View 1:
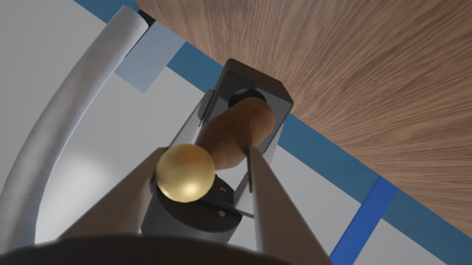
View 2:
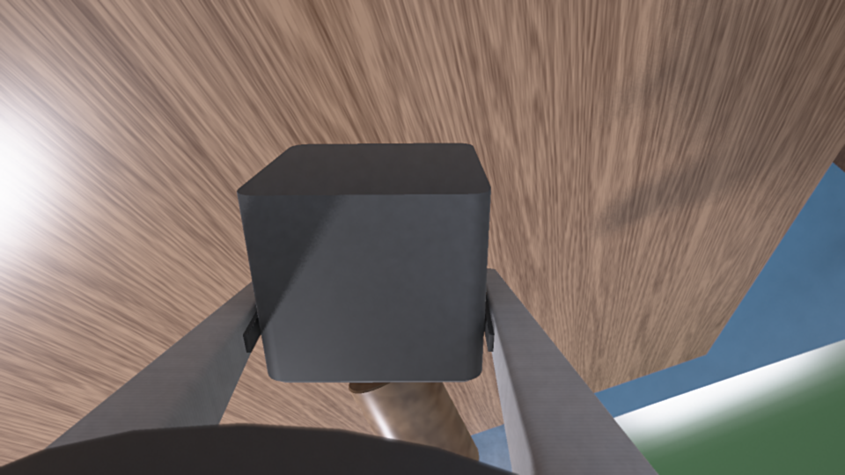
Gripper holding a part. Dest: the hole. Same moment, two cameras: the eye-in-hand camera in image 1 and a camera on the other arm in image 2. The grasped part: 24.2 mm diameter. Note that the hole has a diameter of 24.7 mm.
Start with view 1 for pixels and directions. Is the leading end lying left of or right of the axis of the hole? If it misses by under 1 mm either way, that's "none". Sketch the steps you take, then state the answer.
Leading end at (254, 117), hole at (247, 107)
Gap along the axis ≈ 16.5 mm
Pushed straight in, it lands at (252, 107)
Its miss has a component of 5.3 px right
Scale that way ≈ 1.62 px/mm
Offset = 5.3 / 1.62 = 3.3 mm
Answer: Right

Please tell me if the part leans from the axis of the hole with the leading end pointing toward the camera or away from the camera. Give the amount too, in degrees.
Away, 6 degrees

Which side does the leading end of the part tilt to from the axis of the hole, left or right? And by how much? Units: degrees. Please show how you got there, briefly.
Leading end at (254, 117)
50 mm back along its center line: (203, 158)
If it were straight, that would be at (264, 167)
The difference has a component of 59.1 px left
At about 2.48 px/mm, that's 59.1 / 2.48 = 23.8 mm
Its back end leans asin(23.8 / 50) = 28° that way, so its leading end points right
Answer: Right, 28 degrees

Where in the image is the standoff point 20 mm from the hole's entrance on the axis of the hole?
(249, 120)

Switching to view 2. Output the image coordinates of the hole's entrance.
(393, 318)

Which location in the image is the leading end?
(385, 364)

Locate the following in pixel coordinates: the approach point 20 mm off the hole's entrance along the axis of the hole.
(395, 378)

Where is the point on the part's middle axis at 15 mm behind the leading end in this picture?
(409, 408)

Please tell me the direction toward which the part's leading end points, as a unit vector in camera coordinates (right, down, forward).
[-0.45, -0.88, -0.15]

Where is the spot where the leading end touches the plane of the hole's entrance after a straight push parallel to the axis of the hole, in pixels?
(382, 315)
